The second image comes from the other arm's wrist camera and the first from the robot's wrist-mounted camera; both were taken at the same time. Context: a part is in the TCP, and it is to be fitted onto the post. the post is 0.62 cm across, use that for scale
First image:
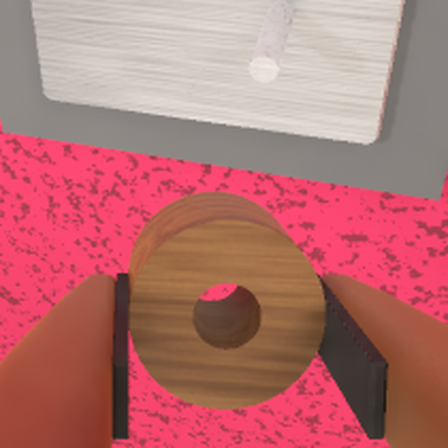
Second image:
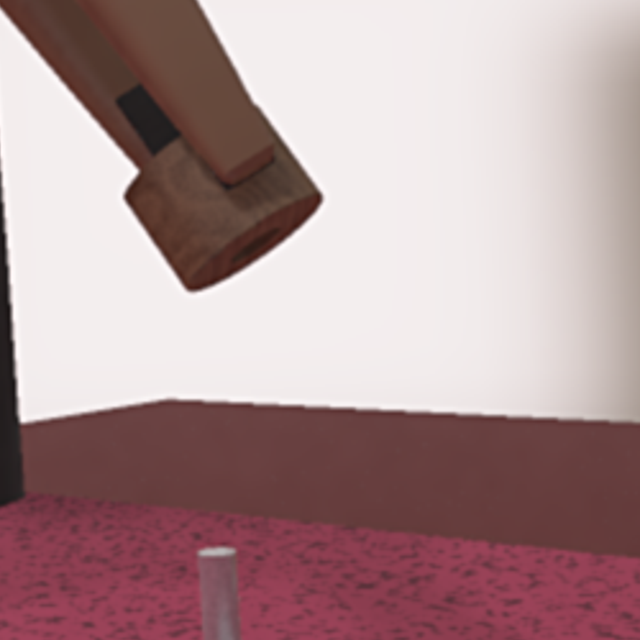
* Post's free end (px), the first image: (263, 69)
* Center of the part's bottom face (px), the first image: (211, 272)
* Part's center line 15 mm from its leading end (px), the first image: (223, 306)
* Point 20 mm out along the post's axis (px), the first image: (246, 123)
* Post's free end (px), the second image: (216, 552)
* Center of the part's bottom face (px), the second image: (255, 244)
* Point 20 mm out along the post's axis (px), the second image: (209, 430)
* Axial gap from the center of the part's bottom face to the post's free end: 50 mm
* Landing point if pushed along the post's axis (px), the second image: (275, 547)
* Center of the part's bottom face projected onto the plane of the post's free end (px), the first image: (261, 107)
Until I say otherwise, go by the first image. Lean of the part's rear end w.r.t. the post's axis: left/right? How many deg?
Right, 11 deg
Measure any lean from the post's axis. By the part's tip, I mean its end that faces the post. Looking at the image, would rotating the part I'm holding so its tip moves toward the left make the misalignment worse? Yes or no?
Yes
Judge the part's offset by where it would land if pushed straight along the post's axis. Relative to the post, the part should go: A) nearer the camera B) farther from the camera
A
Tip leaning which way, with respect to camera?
Away from the camera.
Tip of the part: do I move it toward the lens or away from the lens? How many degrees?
Toward the lens, 32°
